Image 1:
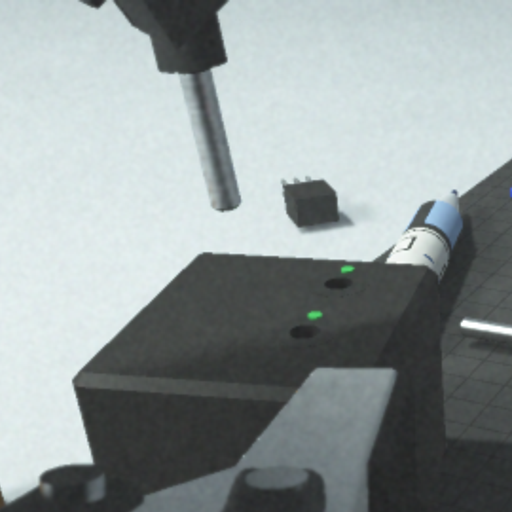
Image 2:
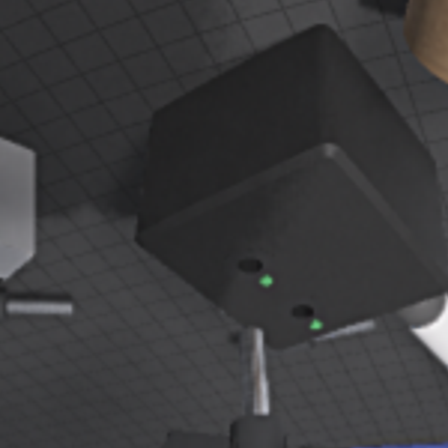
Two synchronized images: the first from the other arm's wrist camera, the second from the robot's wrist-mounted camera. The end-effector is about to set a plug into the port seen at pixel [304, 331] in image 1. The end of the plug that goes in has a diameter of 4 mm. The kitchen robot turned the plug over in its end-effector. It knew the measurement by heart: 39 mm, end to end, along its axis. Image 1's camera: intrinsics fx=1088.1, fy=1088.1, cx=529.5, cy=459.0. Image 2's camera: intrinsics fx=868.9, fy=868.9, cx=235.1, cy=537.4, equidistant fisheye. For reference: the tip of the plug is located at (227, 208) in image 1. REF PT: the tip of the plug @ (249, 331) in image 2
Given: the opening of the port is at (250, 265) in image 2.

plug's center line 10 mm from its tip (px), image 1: (209, 131)
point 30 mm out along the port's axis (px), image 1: (278, 125)
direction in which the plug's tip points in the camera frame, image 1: [0.09, 0.85, 0.52]
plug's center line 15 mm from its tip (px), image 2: (255, 410)
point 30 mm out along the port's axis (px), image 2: (245, 407)
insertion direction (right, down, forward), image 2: [0.03, -0.93, 0.36]
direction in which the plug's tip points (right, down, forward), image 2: [-0.05, -0.92, 0.39]
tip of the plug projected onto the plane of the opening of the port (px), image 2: (252, 233)
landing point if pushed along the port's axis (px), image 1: (250, 351)
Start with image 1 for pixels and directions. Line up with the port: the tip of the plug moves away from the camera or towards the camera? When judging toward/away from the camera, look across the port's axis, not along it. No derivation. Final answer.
away
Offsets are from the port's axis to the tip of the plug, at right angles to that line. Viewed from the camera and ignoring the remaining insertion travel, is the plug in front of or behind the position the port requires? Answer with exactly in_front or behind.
in_front
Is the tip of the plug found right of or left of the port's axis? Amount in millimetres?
8 mm left
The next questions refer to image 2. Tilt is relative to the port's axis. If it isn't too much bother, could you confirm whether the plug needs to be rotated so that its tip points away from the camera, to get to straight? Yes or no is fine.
No
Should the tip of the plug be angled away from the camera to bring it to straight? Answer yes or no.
no
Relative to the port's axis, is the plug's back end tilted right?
yes
